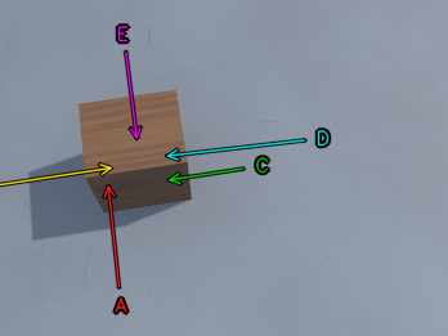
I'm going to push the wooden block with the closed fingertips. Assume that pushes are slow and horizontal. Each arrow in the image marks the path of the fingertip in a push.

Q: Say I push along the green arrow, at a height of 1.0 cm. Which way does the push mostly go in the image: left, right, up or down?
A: left

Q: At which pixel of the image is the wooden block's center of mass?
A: [138, 154]

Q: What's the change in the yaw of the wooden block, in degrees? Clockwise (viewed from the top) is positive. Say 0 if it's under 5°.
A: 39
